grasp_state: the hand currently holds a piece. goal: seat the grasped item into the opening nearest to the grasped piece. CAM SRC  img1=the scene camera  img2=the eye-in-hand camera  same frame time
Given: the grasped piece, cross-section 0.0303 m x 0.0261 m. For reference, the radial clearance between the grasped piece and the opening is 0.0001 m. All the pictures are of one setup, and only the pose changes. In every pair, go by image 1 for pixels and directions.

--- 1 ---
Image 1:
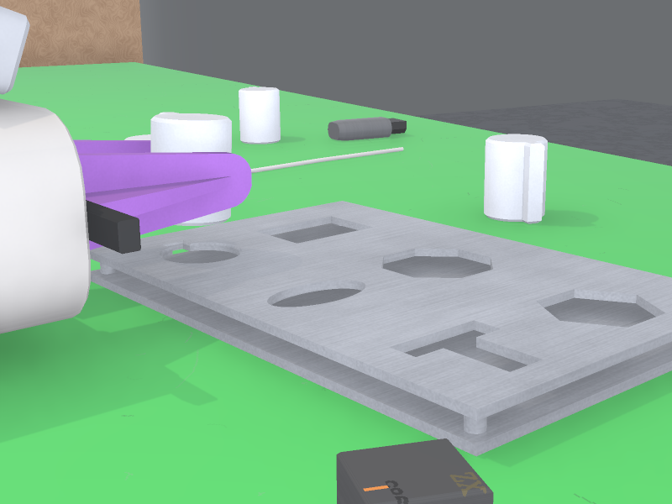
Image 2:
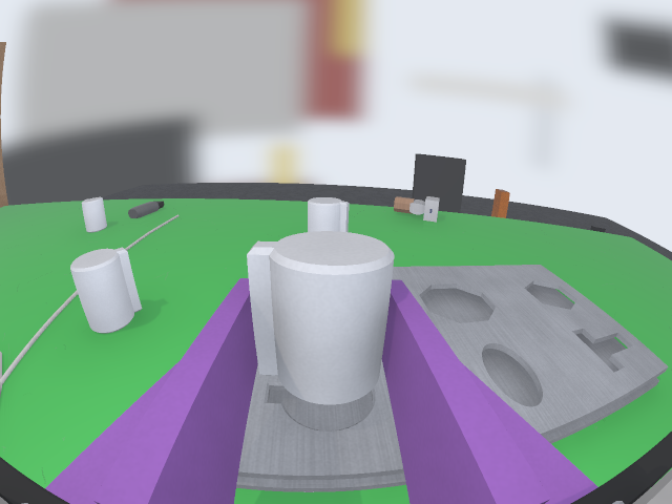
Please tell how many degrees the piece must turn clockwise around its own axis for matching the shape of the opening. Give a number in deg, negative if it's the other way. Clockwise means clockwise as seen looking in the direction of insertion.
-1.2
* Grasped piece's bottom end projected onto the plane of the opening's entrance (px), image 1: [193, 254]
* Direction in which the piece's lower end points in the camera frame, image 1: [-0.04, 0.97, 0.22]
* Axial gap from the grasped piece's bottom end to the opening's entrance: 12 mm

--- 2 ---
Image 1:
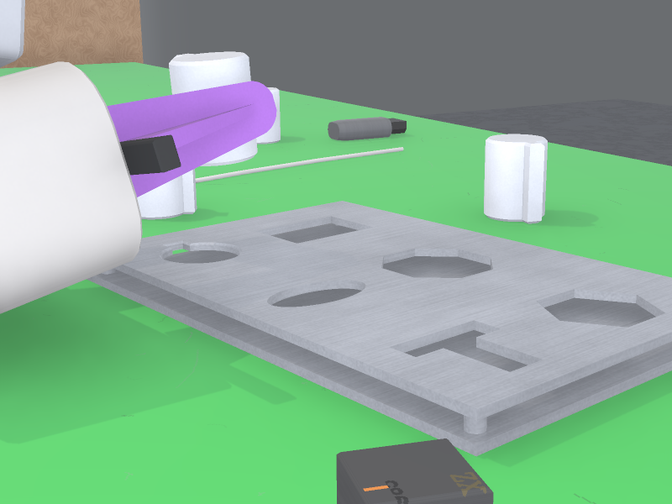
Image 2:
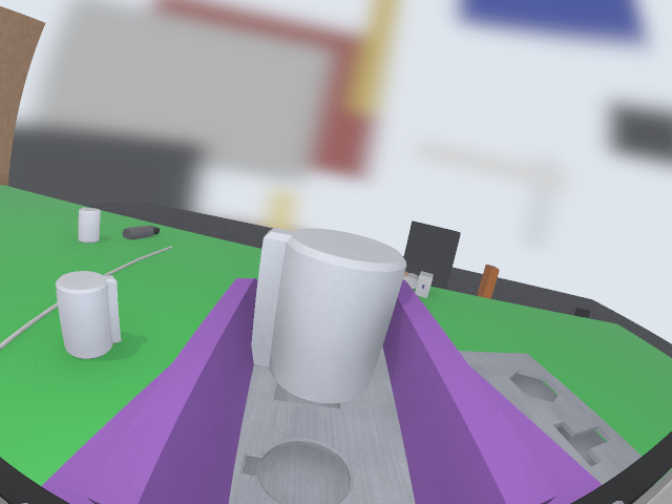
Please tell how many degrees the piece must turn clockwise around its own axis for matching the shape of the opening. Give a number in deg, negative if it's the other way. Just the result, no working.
0.0
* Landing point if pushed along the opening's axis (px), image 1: [222, 247]
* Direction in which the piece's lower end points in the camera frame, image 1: [0.07, 0.95, 0.30]
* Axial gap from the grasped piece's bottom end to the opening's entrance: 31 mm

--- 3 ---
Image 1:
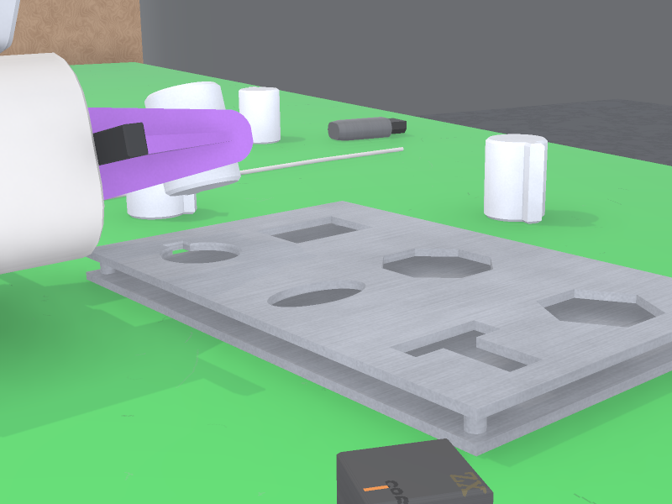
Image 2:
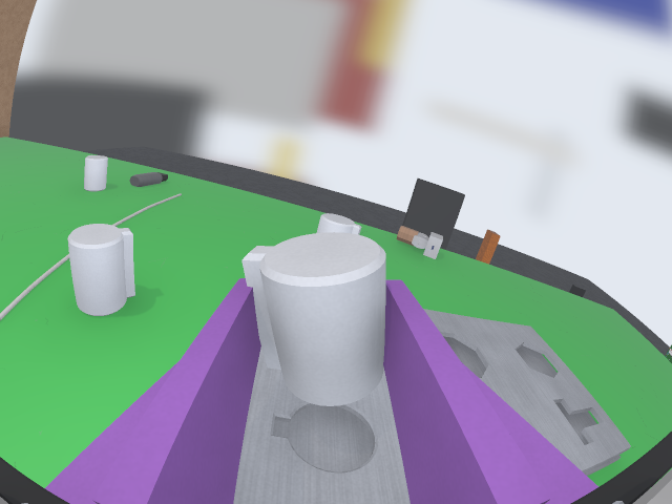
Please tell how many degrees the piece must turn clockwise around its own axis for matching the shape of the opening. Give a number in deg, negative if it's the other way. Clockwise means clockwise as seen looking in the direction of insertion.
-14.6
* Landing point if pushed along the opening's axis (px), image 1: [206, 246]
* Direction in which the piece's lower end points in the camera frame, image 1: [0.22, 0.97, 0.01]
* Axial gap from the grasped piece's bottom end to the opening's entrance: 20 mm

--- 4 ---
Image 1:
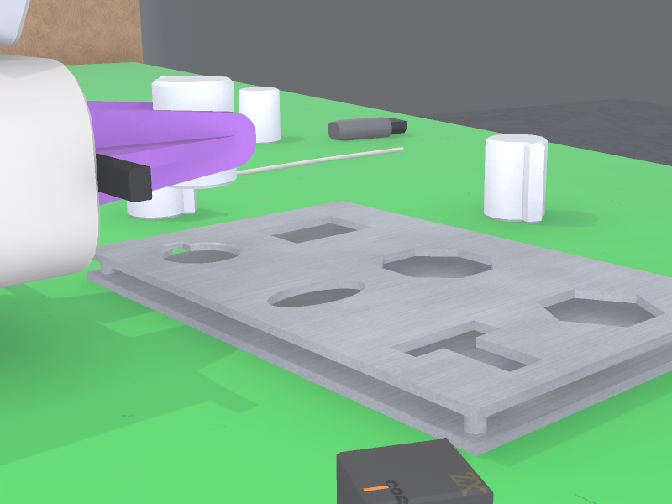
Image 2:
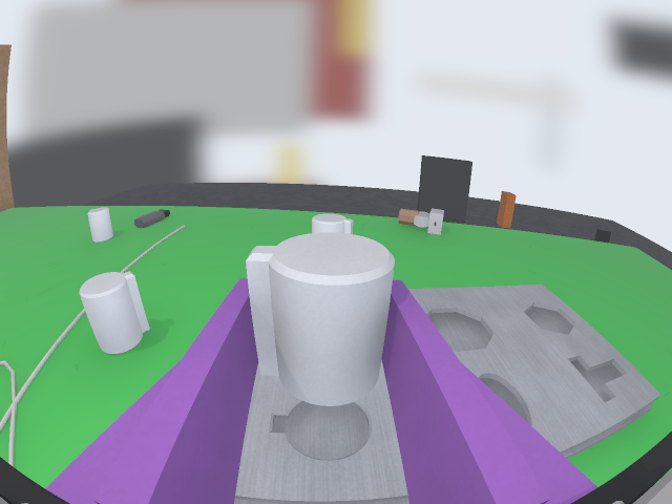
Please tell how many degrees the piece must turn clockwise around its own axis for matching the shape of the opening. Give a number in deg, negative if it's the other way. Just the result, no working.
0.0
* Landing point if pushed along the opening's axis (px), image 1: [200, 252]
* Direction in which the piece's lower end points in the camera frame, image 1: [0.01, 0.97, 0.25]
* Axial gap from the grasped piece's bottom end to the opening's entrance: 24 mm

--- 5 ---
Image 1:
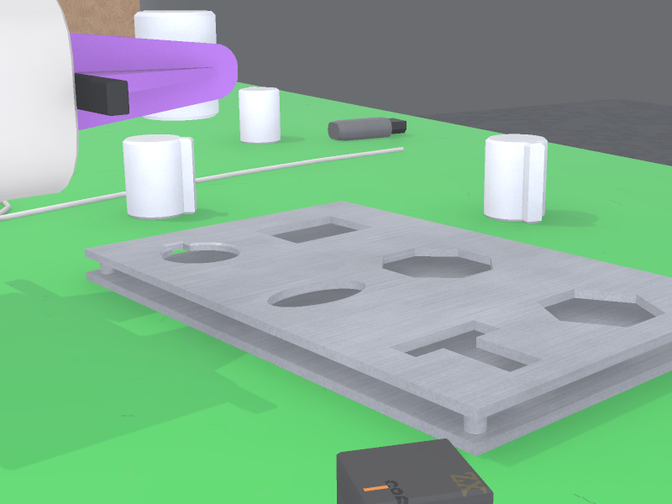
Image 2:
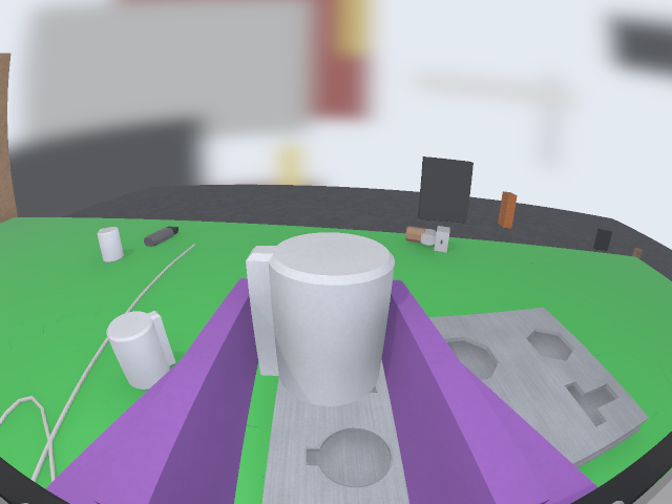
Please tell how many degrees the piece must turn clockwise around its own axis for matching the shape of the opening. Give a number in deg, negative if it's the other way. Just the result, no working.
0.0
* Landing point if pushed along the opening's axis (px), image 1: [186, 246]
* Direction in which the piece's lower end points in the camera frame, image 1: [0.01, 0.97, 0.26]
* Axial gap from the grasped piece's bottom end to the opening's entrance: 45 mm
